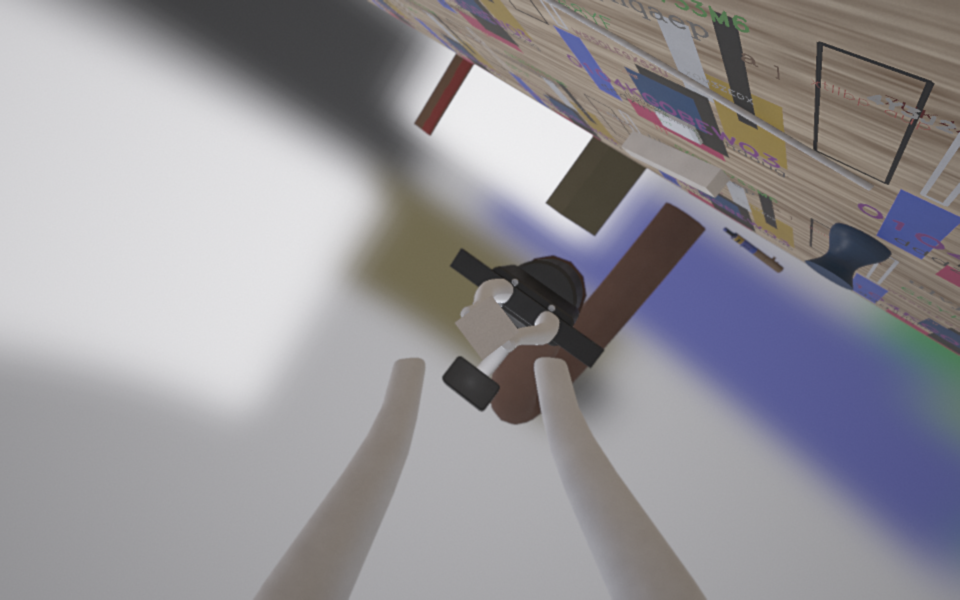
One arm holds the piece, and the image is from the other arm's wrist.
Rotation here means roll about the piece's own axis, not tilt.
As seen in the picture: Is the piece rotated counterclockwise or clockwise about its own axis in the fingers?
clockwise
